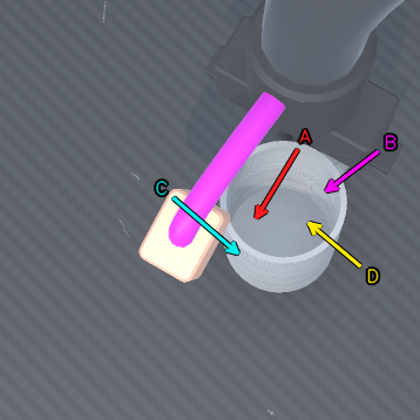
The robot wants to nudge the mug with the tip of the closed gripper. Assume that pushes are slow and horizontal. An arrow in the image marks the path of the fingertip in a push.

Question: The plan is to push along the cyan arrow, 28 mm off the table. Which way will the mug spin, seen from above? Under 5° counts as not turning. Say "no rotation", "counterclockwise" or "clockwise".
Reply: counterclockwise
